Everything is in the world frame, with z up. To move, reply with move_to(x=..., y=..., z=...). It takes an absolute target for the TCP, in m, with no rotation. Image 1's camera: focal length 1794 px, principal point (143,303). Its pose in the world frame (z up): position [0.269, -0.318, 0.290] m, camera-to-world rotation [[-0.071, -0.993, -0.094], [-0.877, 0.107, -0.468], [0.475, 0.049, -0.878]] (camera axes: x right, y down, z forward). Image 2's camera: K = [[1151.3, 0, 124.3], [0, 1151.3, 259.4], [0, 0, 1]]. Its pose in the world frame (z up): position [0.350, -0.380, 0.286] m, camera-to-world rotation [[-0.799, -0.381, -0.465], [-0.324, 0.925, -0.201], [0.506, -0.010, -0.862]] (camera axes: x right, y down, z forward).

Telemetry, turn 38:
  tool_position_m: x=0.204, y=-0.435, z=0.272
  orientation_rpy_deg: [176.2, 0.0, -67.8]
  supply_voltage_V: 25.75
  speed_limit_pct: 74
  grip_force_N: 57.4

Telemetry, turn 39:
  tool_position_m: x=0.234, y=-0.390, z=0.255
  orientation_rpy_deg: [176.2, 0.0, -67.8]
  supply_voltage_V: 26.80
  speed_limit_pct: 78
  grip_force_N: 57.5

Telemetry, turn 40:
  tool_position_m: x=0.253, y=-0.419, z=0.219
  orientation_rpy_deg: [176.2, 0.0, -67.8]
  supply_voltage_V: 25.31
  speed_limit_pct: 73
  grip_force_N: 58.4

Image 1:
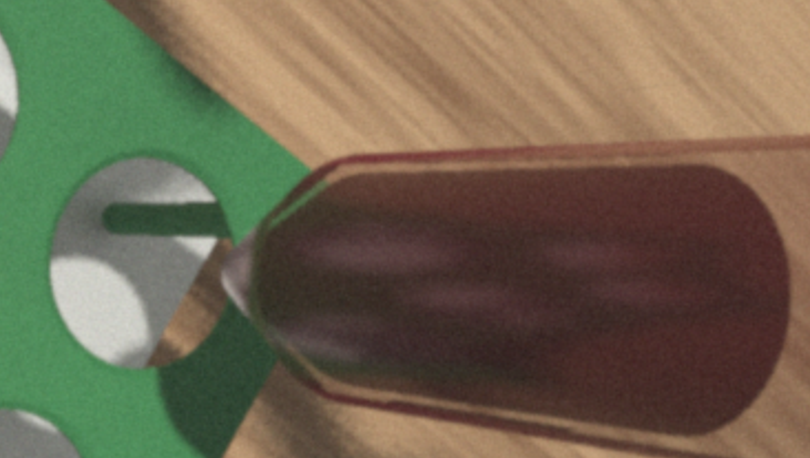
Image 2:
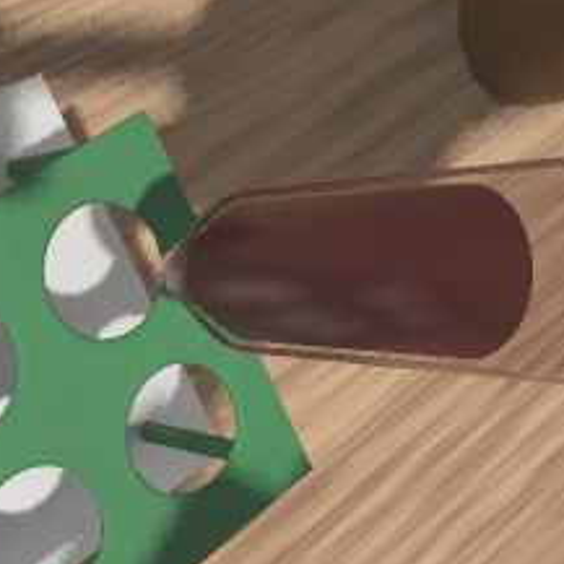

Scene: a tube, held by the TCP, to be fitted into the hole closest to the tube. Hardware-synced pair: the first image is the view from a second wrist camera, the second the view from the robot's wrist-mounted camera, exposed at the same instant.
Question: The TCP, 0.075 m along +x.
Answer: move_to(x=0.328, y=-0.419, z=0.219)
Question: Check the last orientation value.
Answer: [176.2, 0.0, -67.8]
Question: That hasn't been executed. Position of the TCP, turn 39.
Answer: x=0.234, y=-0.390, z=0.255
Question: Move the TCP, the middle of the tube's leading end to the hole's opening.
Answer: move_to(x=0.253, y=-0.419, z=0.197)
